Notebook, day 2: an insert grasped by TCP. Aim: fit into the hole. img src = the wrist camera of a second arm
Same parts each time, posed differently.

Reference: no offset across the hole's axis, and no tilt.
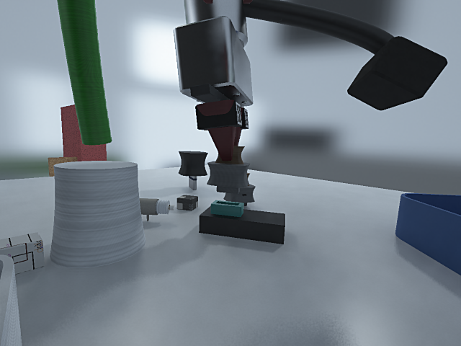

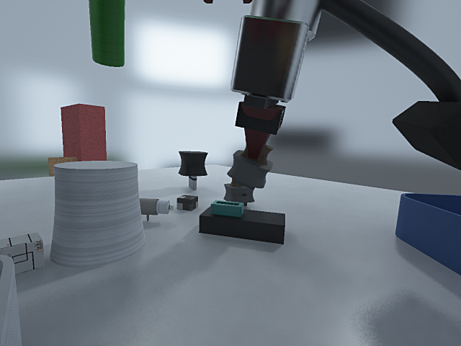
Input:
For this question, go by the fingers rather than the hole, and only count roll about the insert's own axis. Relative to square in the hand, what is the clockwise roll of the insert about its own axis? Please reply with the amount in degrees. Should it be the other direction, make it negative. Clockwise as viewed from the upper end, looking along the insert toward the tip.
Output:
0.0

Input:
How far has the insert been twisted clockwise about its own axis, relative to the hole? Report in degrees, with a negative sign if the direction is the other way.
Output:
0.0

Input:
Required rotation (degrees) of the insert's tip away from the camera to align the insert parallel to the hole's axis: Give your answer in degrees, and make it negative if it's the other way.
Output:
-14.4

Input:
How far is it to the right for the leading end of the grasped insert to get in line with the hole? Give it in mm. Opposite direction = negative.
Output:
-13.6

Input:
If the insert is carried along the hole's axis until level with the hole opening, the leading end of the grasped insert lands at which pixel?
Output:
[243, 201]

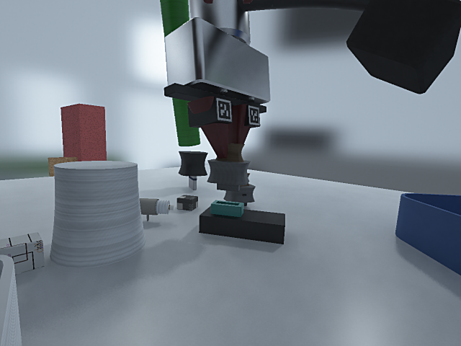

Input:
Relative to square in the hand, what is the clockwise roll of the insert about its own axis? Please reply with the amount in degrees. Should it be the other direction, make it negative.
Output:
-27.1

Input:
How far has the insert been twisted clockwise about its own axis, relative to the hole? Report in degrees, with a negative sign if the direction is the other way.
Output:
0.0

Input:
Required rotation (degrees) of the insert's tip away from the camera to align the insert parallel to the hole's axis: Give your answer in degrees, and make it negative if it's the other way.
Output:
0.1

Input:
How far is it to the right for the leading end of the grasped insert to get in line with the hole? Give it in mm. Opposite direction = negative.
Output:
0.0

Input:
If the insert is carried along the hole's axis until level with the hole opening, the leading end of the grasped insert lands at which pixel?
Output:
[227, 203]

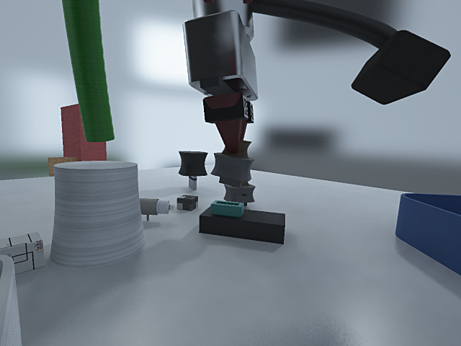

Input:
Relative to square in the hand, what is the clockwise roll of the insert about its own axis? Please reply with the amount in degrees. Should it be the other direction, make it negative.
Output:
0.0

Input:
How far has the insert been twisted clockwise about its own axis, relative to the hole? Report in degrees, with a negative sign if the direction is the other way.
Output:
0.0

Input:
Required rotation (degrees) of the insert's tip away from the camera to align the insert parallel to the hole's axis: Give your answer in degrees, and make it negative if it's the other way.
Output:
-1.1

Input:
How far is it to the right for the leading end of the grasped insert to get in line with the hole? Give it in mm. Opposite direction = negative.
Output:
-1.4

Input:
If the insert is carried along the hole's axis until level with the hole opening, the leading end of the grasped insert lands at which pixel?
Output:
[229, 201]

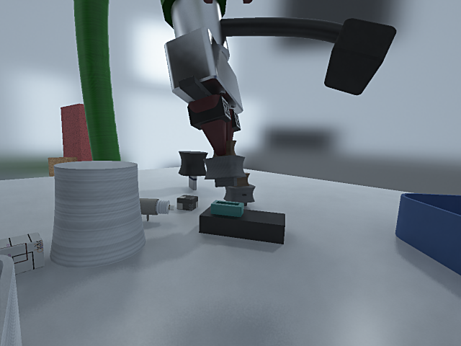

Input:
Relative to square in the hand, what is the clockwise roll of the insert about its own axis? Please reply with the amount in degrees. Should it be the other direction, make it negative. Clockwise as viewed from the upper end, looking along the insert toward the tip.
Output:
10.0

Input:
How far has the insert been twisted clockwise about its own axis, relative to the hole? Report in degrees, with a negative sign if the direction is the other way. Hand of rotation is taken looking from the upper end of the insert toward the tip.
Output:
13.0

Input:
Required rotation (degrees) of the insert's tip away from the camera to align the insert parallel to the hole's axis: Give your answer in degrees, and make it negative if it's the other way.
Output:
12.2

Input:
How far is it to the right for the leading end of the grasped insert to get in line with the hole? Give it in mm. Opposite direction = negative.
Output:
1.9

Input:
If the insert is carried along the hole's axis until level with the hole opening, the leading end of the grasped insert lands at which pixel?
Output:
[225, 201]

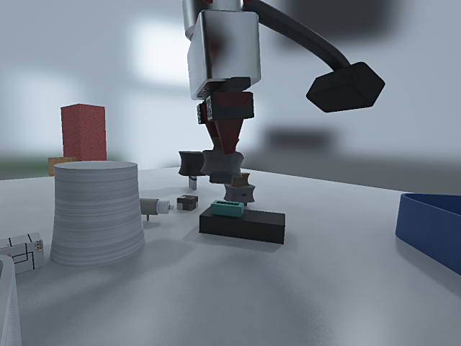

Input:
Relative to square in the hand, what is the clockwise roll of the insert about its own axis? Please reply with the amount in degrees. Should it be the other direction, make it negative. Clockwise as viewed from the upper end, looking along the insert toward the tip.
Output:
30.0

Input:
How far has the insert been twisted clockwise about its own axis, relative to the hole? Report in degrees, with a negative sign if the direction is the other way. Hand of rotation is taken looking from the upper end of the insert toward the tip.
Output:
-0.4

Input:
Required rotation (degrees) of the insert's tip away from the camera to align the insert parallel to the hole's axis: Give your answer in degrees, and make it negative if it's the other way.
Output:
17.9

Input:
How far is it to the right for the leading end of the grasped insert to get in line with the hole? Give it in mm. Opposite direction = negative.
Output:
6.4

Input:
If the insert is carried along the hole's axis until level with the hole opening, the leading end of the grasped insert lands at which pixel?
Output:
[220, 203]

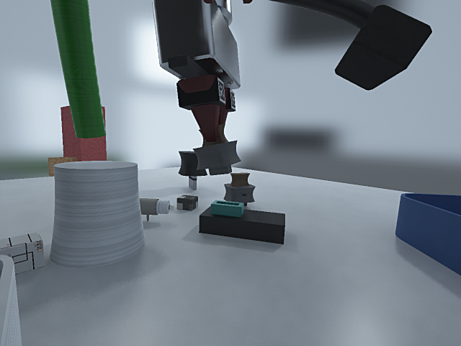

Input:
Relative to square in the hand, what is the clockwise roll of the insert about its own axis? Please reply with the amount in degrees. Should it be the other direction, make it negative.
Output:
17.8

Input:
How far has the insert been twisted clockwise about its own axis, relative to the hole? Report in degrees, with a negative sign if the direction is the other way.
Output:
17.5

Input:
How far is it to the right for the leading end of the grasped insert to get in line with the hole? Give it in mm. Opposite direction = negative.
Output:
6.6

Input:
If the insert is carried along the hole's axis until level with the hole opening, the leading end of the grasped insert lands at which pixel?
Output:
[219, 203]

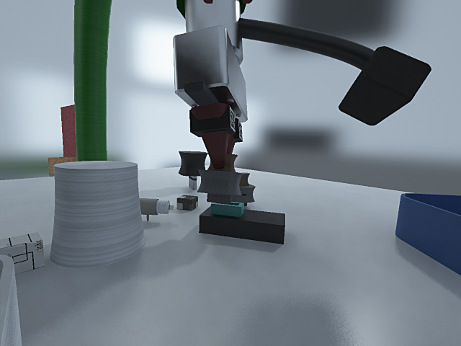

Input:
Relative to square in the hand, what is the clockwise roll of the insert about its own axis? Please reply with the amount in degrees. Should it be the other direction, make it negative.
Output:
0.0

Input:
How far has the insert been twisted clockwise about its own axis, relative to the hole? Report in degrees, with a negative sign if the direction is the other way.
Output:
0.0

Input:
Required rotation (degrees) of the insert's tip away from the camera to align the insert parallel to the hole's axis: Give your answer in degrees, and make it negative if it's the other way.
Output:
10.7

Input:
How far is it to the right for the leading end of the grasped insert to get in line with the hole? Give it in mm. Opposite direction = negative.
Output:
7.2

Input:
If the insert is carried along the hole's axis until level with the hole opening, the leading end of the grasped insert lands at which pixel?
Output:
[218, 206]
